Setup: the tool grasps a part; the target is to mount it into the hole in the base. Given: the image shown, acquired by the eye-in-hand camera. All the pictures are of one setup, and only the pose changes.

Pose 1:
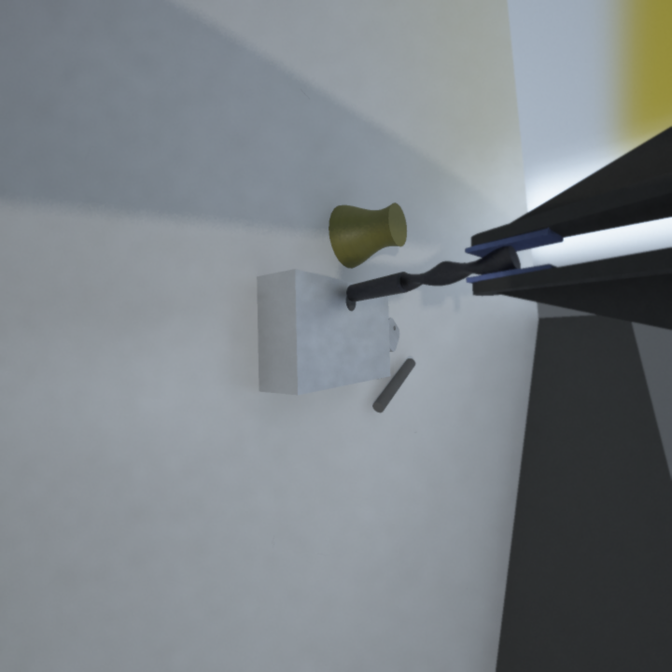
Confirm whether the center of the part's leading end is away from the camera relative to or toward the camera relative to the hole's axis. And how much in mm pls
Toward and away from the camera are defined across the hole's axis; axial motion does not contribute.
0.0 mm
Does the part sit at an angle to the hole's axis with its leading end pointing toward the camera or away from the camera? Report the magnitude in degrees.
20° away
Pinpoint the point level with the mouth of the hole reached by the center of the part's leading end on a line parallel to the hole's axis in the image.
[350, 293]

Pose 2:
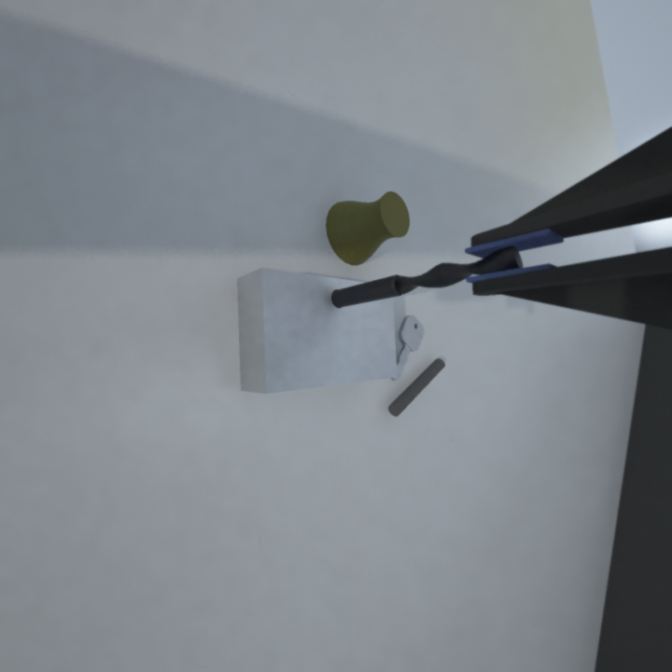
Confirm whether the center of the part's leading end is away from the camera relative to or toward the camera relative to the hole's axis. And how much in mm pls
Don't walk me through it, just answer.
0.1 mm away
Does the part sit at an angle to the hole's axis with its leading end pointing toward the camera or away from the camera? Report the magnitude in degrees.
0°
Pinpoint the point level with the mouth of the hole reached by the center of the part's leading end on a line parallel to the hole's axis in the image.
[338, 298]

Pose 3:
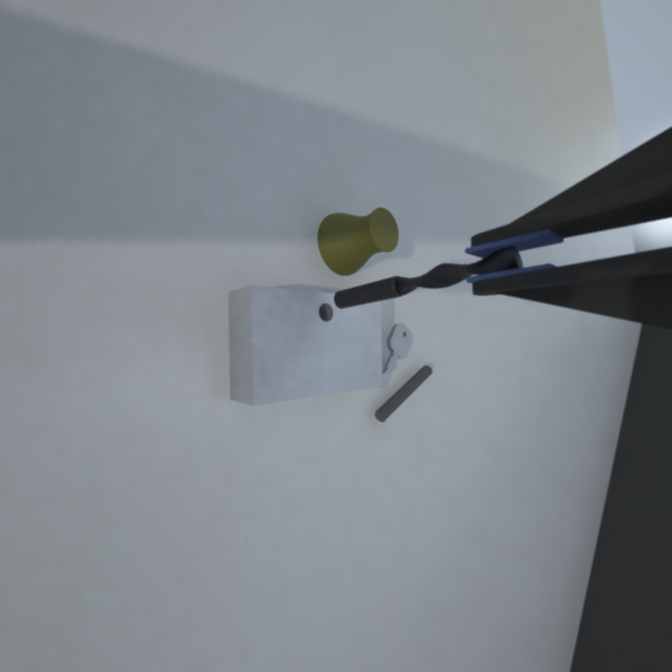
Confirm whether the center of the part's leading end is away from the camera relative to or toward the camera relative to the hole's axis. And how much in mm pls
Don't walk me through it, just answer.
1.4 mm away
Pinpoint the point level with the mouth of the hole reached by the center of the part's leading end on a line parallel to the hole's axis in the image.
[326, 302]

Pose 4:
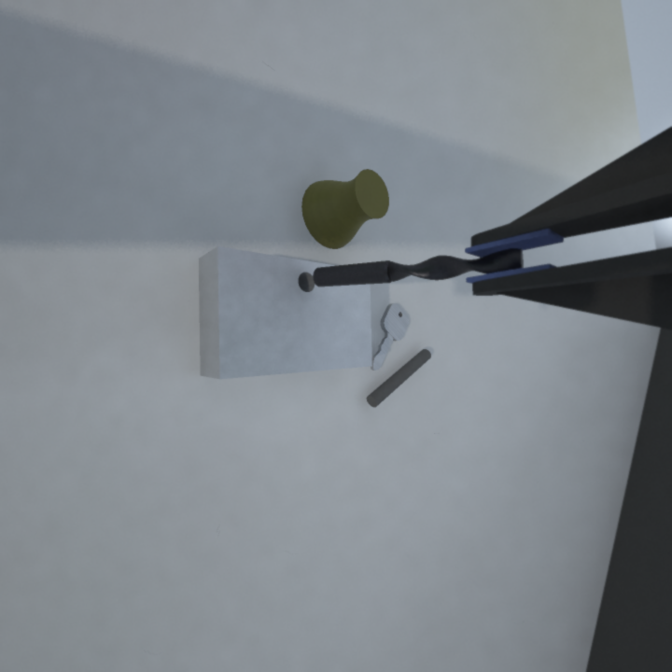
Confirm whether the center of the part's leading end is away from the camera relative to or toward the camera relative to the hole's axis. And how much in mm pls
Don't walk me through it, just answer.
2.5 mm away
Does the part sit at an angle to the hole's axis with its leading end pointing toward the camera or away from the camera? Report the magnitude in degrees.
13° toward
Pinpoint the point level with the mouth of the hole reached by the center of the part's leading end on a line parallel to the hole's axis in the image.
[310, 279]
